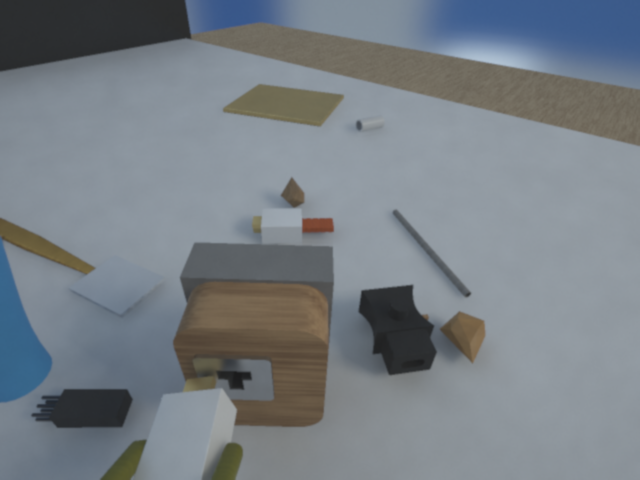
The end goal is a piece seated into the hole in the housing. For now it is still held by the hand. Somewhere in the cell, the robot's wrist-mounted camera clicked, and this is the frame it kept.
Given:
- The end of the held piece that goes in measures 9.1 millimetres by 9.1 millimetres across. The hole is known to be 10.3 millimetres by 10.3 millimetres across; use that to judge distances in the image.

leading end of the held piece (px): [205, 384]
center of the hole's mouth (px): [235, 380]
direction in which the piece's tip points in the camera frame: [0.02, -0.61, 0.79]
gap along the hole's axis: 1.2 mm
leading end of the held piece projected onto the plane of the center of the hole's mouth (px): [206, 381]
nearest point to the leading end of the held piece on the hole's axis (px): [234, 384]
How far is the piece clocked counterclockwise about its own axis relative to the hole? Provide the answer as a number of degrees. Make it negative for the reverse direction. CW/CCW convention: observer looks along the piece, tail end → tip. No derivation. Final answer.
14
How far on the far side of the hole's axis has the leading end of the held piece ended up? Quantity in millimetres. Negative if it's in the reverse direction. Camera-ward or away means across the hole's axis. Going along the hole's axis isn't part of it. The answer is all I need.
3.4
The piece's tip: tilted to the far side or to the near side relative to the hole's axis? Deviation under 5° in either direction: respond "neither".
neither
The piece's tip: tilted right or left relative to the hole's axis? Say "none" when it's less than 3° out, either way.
none
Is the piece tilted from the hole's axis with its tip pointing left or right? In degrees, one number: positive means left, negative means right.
0
